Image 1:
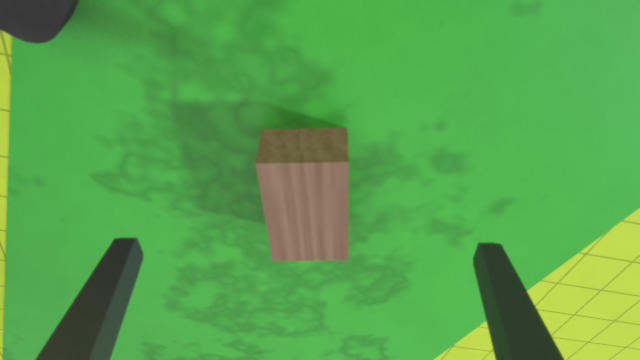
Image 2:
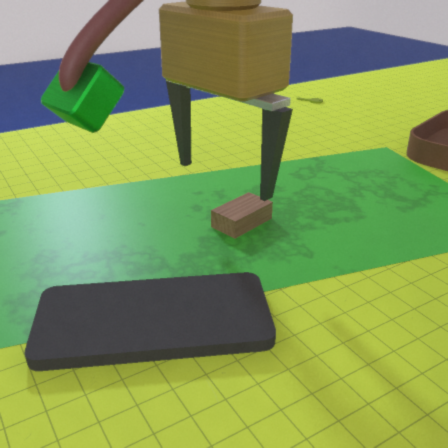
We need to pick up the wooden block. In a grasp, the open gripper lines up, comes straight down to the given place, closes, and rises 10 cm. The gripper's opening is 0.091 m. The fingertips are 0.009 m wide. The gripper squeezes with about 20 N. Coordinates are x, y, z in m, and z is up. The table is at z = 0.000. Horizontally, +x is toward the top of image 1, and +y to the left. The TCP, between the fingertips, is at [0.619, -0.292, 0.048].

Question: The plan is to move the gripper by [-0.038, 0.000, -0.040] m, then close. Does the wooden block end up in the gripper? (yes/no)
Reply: yes

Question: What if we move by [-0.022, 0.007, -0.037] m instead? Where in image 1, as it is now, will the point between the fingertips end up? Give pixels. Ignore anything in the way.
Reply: [292, 203]

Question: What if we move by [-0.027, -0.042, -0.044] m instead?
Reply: [425, 201]

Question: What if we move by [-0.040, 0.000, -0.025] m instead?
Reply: [311, 263]

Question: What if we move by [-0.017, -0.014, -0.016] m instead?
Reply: [355, 240]

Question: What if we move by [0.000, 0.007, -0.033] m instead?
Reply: [290, 165]

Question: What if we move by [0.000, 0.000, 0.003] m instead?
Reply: [306, 256]

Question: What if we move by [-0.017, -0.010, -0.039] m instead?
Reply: [339, 191]
